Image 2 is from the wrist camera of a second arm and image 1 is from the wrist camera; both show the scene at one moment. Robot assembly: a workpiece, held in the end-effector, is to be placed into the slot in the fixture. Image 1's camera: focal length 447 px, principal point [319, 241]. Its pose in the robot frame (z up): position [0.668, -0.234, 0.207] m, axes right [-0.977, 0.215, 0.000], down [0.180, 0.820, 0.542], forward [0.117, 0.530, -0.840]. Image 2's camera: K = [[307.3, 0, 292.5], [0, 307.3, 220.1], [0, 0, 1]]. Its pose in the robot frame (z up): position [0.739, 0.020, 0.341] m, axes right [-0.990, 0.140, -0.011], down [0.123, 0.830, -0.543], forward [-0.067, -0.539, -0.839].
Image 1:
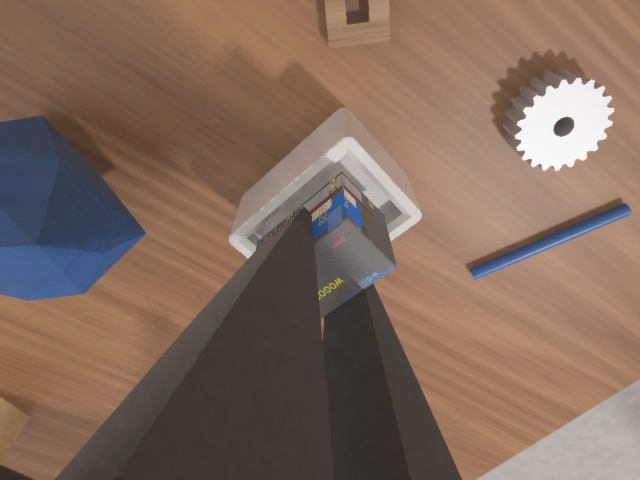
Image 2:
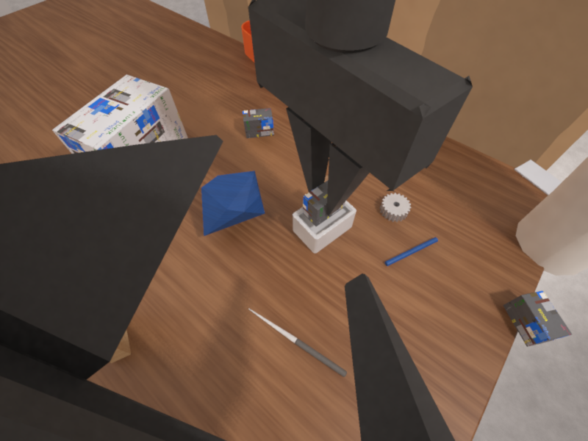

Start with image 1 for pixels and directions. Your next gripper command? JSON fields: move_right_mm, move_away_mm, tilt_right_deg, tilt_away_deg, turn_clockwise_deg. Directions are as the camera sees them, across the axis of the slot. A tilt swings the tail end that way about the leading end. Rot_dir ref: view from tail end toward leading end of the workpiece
{"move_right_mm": 1.3, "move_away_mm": 1.3, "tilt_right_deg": 0, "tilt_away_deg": 0, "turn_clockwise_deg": 0}
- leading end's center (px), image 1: [319, 227]
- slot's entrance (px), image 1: [323, 229]
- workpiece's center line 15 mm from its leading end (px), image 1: [319, 252]
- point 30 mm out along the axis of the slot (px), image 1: [324, 283]
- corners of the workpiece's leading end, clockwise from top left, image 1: [257, 240], [341, 170], [384, 214], [300, 277]
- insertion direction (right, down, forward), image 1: [0.00, -0.54, 0.84]
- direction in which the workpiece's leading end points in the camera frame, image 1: [0.00, -0.54, 0.84]
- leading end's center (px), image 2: [323, 210]
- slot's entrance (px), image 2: [324, 212]
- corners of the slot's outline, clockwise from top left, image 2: [298, 214], [331, 192], [350, 209], [316, 233]
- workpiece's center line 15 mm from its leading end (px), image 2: [324, 201]
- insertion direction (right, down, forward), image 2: [0.01, 0.54, 0.84]
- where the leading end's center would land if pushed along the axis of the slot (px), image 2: [323, 211]
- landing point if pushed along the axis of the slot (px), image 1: [319, 225]
